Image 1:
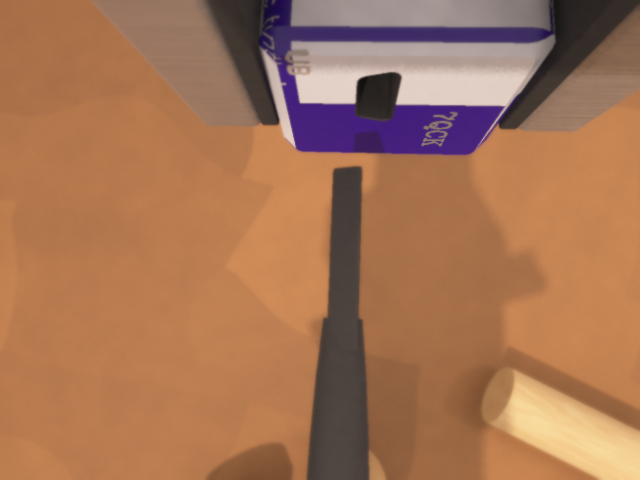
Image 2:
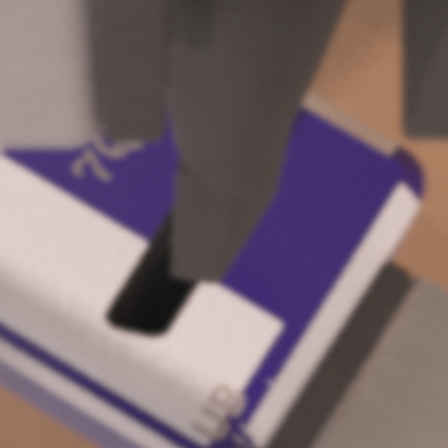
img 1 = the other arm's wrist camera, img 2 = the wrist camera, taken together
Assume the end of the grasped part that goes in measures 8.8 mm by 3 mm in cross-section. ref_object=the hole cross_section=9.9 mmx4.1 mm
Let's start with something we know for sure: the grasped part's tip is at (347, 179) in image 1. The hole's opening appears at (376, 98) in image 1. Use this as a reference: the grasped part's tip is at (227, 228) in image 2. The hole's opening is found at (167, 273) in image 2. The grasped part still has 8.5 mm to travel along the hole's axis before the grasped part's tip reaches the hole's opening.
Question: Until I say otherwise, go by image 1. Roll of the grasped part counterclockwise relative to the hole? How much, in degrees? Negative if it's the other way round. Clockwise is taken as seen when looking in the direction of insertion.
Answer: 0
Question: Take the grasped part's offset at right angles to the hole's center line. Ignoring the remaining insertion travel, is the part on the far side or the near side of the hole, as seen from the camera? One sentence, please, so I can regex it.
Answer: It is on the far side.
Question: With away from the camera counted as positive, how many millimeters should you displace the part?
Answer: -1.9 mm
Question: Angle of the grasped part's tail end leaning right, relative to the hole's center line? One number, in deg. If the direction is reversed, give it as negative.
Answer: 0
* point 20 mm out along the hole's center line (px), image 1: (372, 282)
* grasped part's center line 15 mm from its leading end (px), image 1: (342, 318)
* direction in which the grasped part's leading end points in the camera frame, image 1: [0.04, -0.98, 0.19]
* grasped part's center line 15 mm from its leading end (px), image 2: (241, 134)
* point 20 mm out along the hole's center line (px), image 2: (173, 163)
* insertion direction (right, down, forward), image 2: [0.05, 0.10, 0.99]
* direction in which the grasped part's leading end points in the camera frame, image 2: [0.05, 0.09, 0.99]
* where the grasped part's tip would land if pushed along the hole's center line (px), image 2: (220, 270)
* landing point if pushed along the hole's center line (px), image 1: (349, 107)
